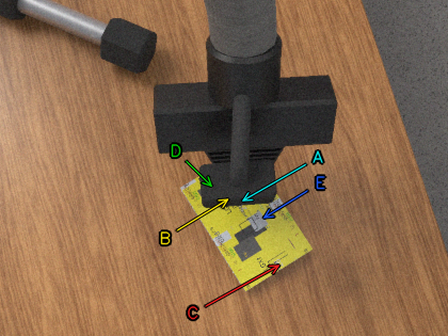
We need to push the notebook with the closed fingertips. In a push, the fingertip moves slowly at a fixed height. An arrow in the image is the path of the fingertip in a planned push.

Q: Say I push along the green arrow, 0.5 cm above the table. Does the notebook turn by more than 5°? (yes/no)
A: no
